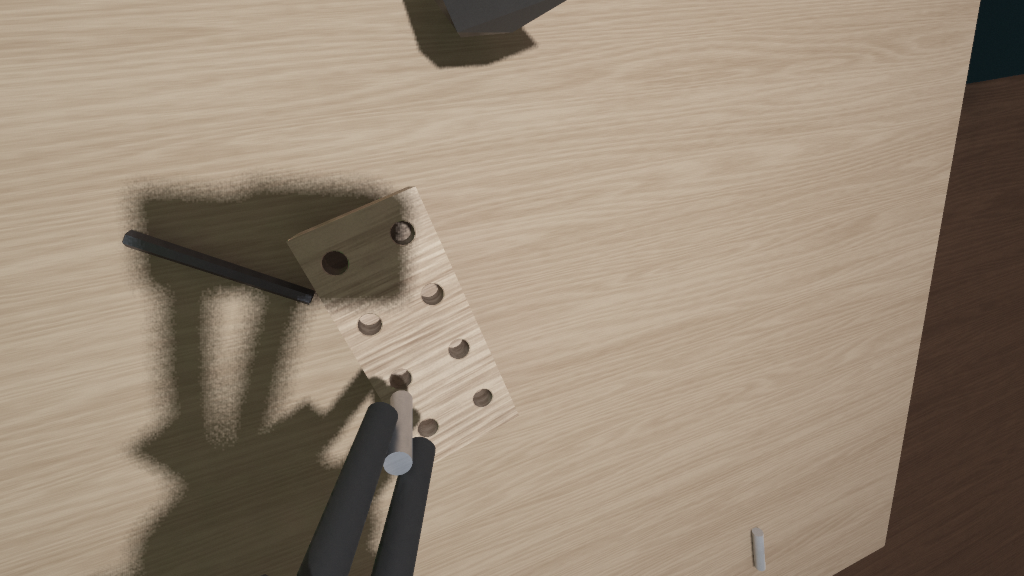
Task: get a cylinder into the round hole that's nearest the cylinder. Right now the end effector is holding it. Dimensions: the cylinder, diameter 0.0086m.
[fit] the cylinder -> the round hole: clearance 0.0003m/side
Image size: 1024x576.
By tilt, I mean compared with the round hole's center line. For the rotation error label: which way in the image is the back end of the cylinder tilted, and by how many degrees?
Left, 7°
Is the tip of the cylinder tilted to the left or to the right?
The tip is tilted to the right.
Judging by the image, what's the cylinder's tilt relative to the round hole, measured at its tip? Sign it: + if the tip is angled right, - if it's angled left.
7°
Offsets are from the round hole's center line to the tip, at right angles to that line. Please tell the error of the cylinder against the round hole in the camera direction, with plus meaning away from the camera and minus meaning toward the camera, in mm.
+1 mm
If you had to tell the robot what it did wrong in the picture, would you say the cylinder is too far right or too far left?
I'd say it's too far left.
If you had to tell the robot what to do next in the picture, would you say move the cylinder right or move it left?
I'd say move it right.
